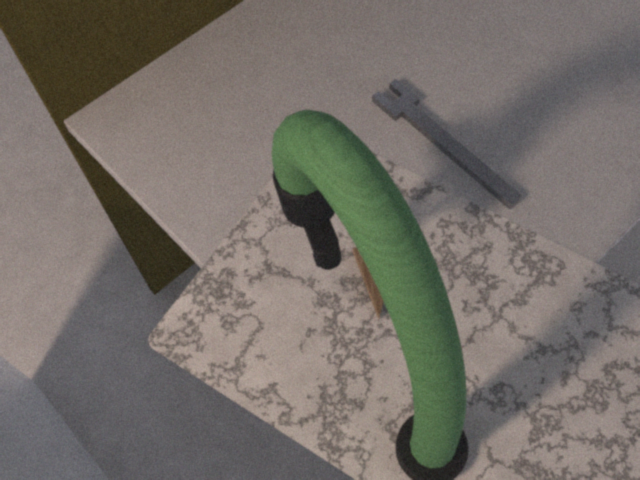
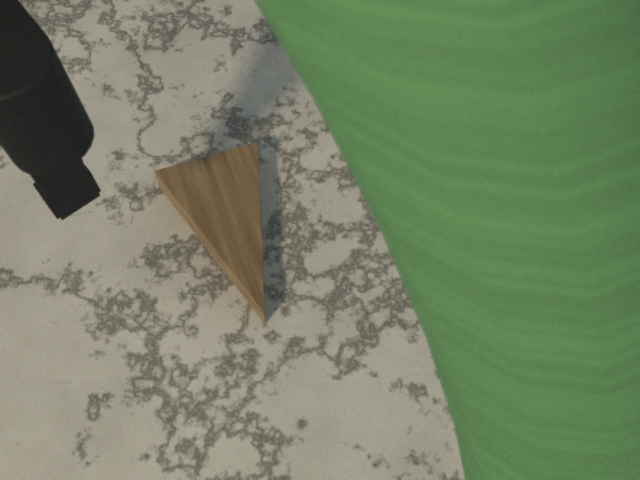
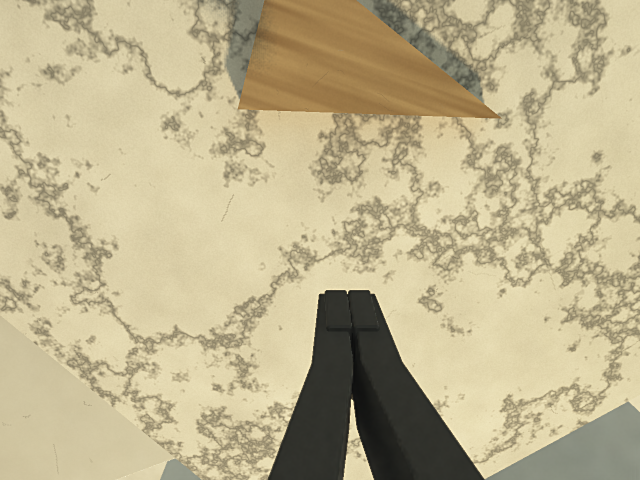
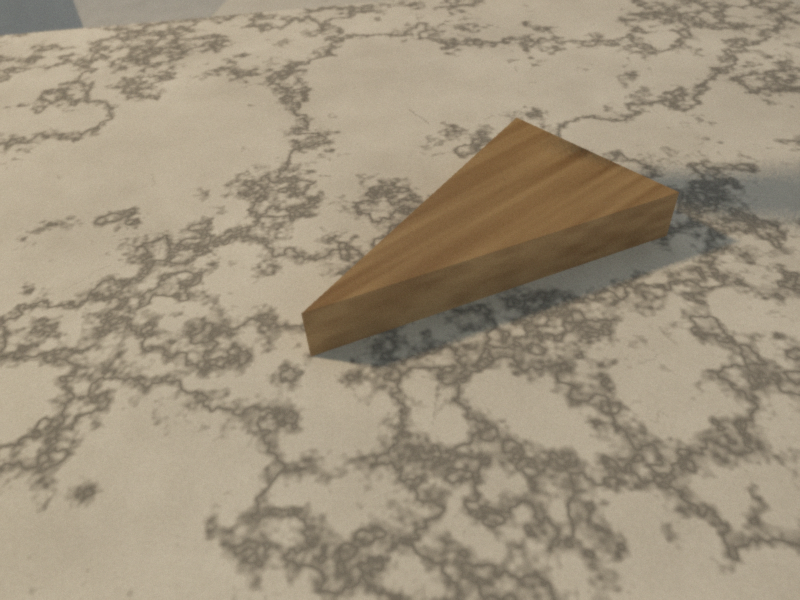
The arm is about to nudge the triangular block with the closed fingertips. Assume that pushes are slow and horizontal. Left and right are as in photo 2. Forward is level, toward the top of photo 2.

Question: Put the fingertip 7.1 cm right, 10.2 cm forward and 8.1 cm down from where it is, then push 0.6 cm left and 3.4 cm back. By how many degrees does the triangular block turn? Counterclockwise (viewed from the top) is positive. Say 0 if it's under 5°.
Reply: 0
